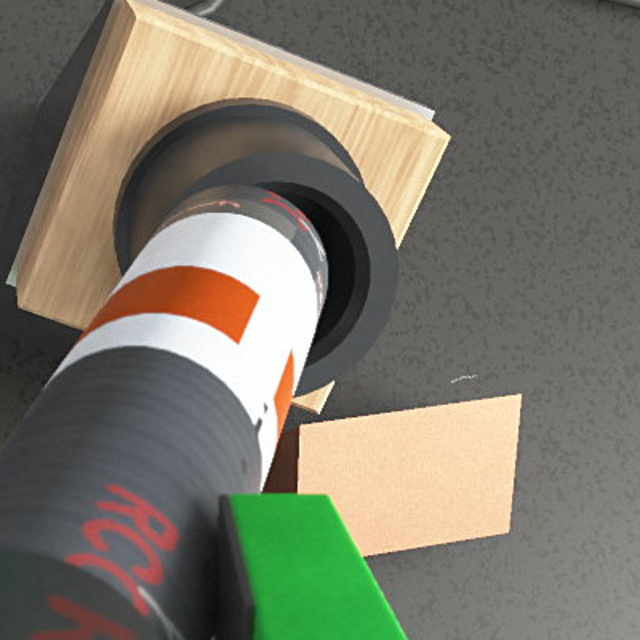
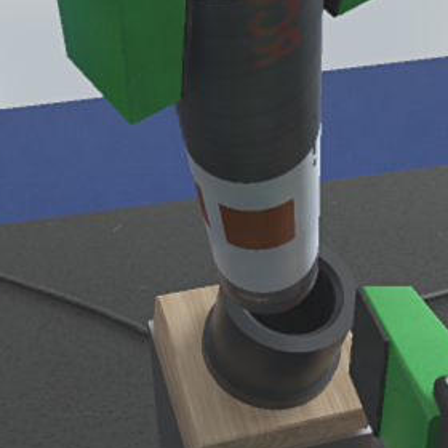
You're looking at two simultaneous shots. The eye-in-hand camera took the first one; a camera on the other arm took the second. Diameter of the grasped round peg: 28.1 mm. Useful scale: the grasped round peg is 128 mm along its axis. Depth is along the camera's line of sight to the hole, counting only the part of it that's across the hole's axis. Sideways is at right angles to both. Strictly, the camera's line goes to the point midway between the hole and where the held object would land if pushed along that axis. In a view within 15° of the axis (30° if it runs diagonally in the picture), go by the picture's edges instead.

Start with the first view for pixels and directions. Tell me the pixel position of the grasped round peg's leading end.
(236, 275)

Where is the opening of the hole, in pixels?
(270, 281)

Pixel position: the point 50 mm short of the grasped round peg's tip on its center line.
(179, 386)

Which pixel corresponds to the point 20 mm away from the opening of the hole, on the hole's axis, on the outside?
(292, 318)

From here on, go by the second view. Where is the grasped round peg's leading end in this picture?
(267, 267)

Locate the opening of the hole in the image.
(290, 290)

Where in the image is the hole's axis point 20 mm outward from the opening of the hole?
(304, 252)

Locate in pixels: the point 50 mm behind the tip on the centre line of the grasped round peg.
(257, 182)

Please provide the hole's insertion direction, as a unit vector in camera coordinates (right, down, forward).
[-0.07, 0.52, 0.85]

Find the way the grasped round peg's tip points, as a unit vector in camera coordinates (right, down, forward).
[0.16, 0.35, 0.92]

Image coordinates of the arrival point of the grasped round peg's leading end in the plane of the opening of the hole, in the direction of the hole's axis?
(260, 291)

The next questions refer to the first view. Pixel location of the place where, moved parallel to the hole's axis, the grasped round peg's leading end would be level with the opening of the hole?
(225, 253)

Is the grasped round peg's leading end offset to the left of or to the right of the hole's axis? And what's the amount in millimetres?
left, 4.2 mm

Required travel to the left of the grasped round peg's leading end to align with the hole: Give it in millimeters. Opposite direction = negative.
-4.2

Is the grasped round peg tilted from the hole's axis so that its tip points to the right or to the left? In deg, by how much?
right, 15°

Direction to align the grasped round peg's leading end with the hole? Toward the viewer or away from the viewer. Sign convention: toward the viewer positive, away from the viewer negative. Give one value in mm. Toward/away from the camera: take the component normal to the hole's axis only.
-7.9

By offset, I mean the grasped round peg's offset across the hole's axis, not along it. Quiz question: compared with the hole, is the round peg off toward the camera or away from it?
Toward it

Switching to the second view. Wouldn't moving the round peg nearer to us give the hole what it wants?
No

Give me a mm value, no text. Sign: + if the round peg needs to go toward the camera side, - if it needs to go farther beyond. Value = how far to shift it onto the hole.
-3.6

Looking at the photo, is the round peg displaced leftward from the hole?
Yes
